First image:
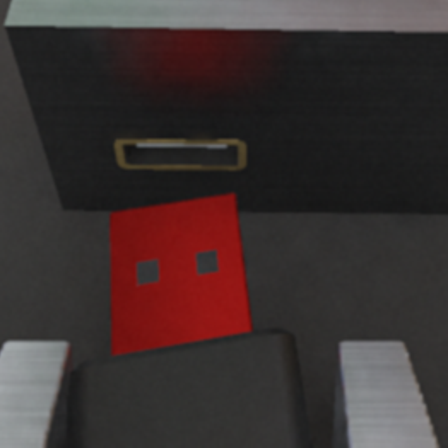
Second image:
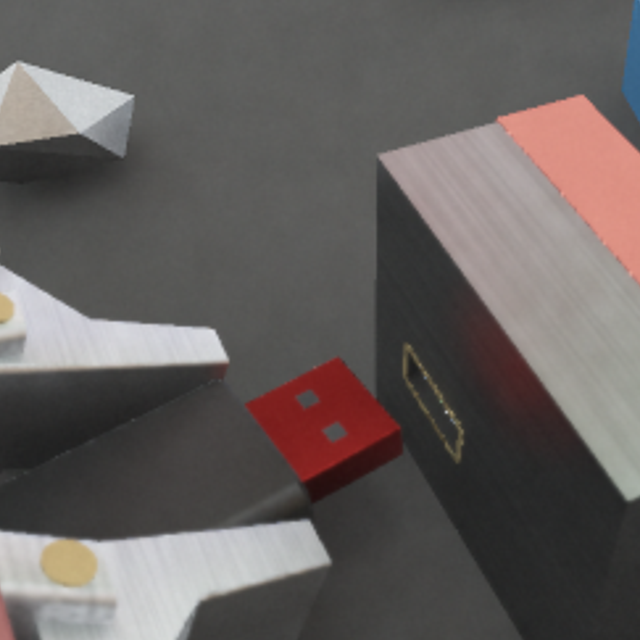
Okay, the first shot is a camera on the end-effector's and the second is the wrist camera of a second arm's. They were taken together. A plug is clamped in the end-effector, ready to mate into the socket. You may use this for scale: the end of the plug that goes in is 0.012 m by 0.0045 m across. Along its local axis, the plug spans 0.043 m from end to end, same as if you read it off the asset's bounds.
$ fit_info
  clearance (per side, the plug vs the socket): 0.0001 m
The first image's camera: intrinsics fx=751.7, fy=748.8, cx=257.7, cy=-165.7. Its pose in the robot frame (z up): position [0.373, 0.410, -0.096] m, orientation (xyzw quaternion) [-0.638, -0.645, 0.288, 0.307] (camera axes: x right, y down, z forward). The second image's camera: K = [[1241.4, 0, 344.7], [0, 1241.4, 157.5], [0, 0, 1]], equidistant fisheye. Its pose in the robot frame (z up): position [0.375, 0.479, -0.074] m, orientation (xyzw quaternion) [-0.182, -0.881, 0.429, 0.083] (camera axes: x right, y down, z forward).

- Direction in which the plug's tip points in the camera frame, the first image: [-0.15, -0.70, 0.70]
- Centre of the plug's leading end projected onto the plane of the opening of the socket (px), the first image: [180, 140]
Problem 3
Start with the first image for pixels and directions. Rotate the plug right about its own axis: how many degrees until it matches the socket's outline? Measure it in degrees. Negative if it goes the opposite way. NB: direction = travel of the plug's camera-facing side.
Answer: 2
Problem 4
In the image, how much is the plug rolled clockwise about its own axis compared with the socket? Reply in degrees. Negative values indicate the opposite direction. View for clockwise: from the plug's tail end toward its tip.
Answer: -2
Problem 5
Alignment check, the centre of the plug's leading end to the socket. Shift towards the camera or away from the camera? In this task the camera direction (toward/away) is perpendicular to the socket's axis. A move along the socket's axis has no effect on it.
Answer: Away
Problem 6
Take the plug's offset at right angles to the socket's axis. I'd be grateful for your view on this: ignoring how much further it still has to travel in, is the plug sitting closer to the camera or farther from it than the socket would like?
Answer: closer
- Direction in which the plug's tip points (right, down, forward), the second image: [0.85, -0.39, 0.36]
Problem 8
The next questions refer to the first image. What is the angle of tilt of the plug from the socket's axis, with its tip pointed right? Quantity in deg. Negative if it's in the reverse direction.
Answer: -9
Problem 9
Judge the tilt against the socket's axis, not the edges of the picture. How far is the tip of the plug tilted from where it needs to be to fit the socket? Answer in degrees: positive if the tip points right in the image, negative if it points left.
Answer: -9°
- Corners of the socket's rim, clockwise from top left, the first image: [121, 143], [239, 144], [238, 166], [125, 164]
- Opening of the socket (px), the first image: [181, 154]
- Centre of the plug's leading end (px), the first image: [174, 209]
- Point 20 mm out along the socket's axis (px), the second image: [253, 461]
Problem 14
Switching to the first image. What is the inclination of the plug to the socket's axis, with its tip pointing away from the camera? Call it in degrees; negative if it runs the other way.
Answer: -4
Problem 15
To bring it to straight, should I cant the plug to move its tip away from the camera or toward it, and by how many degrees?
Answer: Tip away from the camera, 4°
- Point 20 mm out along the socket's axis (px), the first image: [163, 379]
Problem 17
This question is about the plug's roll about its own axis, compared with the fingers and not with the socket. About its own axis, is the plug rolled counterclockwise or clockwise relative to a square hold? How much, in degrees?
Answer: 0°
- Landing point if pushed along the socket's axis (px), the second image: [432, 383]
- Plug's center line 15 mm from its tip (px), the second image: [243, 471]
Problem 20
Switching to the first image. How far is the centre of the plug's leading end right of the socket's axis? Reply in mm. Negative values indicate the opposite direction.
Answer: -0.2
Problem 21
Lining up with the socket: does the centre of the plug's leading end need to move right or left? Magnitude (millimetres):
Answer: 0.2 mm right
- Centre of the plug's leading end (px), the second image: [371, 403]
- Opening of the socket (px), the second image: [431, 402]
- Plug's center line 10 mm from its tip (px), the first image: [183, 328]
